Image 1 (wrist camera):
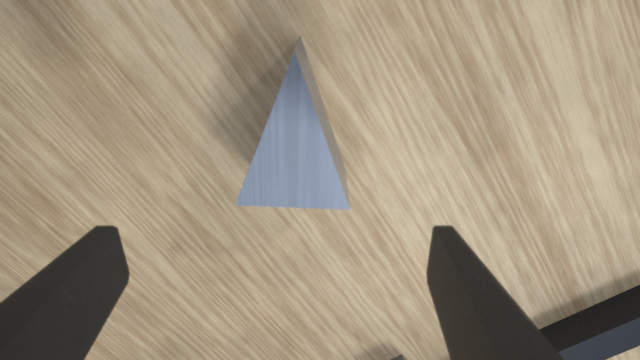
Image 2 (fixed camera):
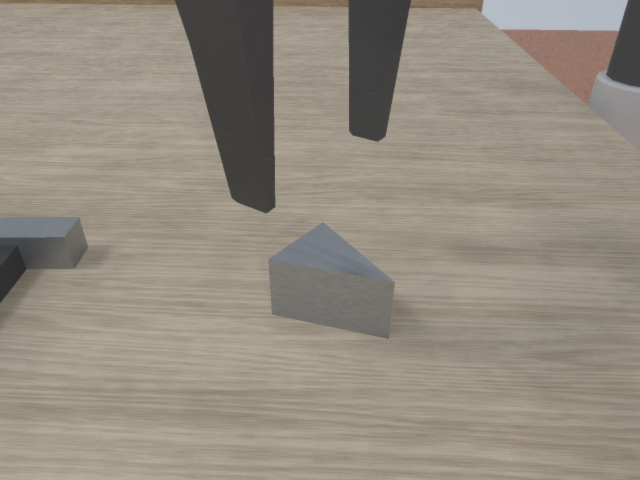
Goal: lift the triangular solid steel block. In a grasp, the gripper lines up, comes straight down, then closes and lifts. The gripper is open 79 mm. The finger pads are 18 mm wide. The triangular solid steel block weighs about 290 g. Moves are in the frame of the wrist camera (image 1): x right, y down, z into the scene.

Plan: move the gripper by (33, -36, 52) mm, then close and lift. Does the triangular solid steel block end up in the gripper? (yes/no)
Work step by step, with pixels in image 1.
Open fingertips: (274, 135) and (480, 134)
Their height above the table: 11 mm
Way in: a finger hits the triangular solid steel block at (259, 178).
Answer: no

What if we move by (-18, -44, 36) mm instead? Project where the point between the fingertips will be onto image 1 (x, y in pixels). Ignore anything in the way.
(235, 105)

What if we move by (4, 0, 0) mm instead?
(289, 251)

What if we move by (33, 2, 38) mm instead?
(381, 239)

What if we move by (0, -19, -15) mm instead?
(269, 179)

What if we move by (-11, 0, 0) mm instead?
(233, 251)

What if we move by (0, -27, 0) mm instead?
(276, 145)

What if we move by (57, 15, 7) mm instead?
(486, 301)

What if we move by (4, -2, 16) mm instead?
(293, 235)
